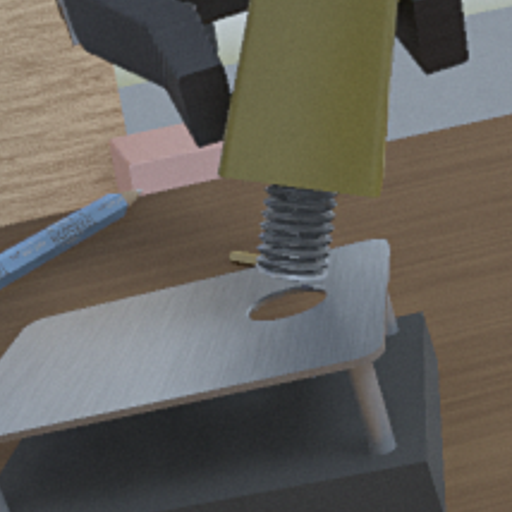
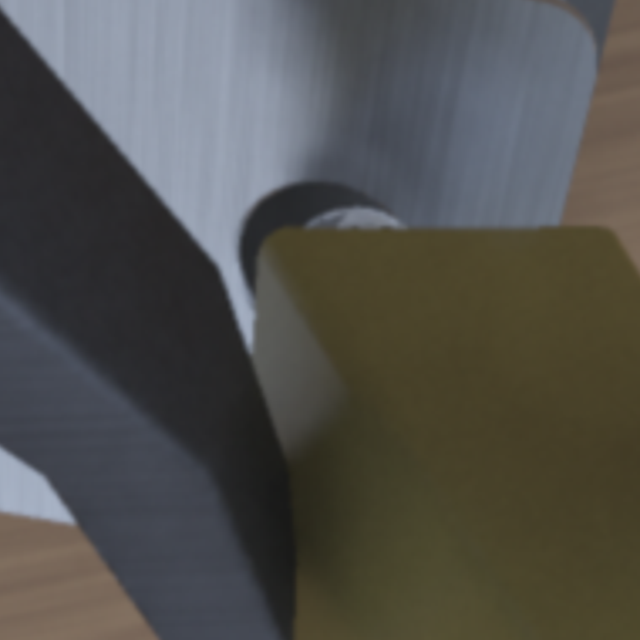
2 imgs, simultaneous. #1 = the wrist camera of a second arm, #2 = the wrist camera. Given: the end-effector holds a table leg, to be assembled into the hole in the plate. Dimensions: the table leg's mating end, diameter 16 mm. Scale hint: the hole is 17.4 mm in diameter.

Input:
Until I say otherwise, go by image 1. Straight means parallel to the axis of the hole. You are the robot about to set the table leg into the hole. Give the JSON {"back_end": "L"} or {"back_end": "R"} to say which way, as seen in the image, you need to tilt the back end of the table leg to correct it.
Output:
{"back_end": "L"}

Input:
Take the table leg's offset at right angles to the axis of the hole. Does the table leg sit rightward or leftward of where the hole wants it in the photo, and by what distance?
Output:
Rightward, 2.6 mm

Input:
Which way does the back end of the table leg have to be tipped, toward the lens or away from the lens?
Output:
Toward the lens

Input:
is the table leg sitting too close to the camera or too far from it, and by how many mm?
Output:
too far from the camera, 2.0 mm

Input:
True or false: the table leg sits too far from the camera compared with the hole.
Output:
True

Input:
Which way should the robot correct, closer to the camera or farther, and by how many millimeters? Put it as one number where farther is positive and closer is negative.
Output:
-2.0 mm
